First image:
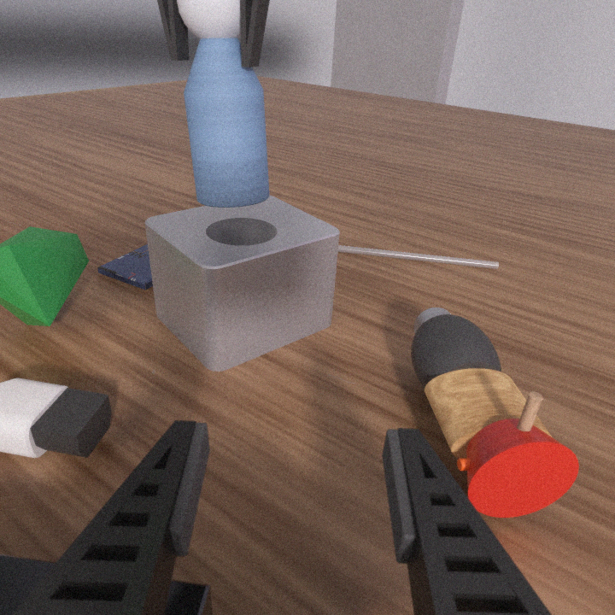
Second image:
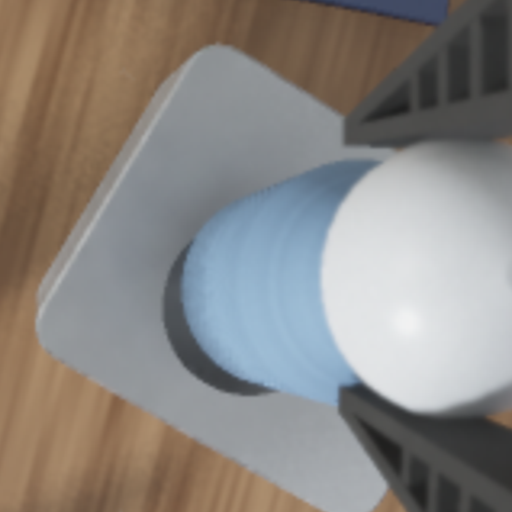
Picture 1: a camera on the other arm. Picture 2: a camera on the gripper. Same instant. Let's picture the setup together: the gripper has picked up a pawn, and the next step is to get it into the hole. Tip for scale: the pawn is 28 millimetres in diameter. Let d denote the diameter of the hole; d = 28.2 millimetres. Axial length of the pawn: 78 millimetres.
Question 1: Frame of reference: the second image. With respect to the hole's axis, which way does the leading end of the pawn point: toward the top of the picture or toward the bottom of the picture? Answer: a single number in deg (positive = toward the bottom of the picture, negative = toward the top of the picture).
+6
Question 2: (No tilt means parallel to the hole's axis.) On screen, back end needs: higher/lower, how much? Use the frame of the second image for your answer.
Lower, 6°
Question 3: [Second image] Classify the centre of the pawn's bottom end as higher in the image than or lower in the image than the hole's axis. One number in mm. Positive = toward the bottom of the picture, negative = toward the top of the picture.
-4
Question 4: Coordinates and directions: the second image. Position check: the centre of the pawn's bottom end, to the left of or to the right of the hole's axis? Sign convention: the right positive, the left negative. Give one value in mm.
+1
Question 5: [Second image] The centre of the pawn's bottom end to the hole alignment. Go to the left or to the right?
Left
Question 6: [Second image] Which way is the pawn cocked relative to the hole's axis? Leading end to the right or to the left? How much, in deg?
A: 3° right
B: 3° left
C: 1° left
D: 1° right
B
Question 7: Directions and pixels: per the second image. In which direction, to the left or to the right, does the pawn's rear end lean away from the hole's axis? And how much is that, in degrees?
Right, 3°
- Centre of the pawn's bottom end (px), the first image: [233, 198]
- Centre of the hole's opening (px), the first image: [241, 230]
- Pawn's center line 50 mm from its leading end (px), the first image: [220, 53]
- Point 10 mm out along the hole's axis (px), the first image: [241, 206]
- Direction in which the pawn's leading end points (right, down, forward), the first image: [0.02, 0.89, 0.45]
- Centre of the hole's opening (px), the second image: [253, 306]
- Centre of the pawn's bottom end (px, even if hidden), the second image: [276, 288]
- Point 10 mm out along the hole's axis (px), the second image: [265, 313]
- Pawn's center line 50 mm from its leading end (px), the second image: [401, 281]
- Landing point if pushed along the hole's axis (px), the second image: [260, 281]
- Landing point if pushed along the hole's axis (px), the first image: [234, 228]
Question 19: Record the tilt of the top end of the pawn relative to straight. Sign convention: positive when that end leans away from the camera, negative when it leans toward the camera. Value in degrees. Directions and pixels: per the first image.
5°
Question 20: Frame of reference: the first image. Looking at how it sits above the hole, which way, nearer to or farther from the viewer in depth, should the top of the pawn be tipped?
Toward the viewer
